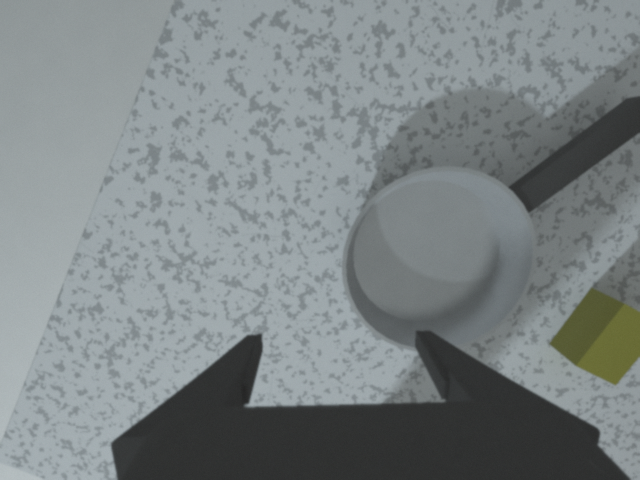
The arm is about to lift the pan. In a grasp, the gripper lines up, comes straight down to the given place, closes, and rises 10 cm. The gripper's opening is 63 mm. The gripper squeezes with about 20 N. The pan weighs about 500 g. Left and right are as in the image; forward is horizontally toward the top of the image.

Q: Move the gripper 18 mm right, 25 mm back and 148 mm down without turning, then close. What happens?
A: It swings in the fingers, since they grip too far from its center of mass.

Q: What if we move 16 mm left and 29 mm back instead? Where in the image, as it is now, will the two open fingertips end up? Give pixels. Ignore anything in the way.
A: (229, 402) and (374, 399)

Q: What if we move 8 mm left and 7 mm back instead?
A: (245, 356) and (395, 353)
